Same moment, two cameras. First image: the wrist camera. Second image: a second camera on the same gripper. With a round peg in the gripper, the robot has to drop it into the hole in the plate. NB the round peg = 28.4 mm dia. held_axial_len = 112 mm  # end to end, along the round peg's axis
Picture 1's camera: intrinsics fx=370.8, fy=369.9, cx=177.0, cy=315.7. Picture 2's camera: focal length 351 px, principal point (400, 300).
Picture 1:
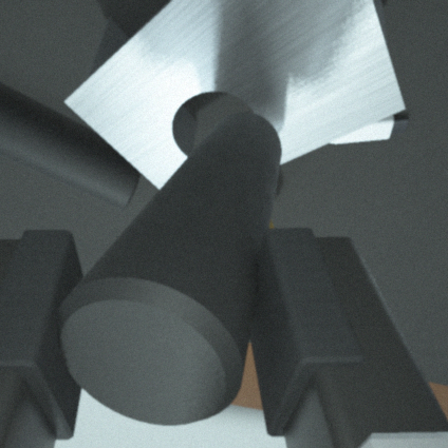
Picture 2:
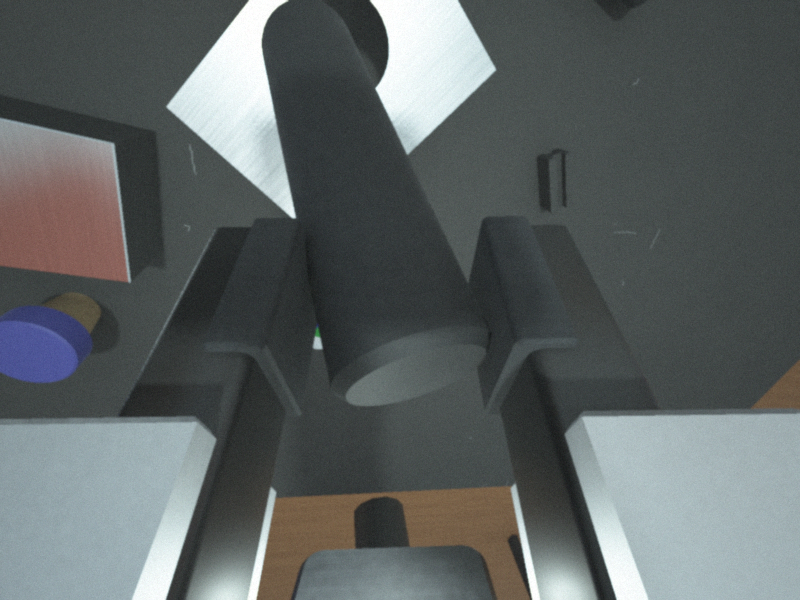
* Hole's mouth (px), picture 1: (214, 132)
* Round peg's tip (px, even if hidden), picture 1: (242, 154)
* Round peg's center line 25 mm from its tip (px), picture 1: (232, 175)
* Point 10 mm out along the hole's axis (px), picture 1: (211, 151)
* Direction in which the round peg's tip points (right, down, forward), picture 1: [0.26, -0.60, 0.75]
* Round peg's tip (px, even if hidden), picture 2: (307, 50)
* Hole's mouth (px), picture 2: (342, 47)
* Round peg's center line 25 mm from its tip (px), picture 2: (322, 93)
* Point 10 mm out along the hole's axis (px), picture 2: (343, 45)
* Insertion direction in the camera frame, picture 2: [-0.17, -0.52, 0.83]
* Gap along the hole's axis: 11 mm
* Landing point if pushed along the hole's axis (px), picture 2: (309, 52)
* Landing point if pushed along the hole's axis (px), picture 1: (244, 132)
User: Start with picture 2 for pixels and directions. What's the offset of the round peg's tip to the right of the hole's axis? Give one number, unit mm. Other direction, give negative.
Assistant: -11
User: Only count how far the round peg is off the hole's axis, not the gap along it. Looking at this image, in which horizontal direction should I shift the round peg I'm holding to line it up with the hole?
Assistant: To the right.
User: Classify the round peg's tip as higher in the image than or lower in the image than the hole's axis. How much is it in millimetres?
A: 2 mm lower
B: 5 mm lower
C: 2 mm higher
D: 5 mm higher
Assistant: A
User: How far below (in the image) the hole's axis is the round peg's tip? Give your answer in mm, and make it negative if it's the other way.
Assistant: 2
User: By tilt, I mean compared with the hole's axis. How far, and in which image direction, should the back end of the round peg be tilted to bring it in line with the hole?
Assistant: 8° to the left
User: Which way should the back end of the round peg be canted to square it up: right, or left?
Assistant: It should be canted left.
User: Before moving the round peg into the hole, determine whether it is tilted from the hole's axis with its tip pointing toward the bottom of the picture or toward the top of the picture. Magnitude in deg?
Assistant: Up, 27°
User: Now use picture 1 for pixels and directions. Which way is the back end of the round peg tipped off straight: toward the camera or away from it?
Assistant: The back end is tipped toward the camera.
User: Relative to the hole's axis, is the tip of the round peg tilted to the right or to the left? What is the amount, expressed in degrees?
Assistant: Right, 7°
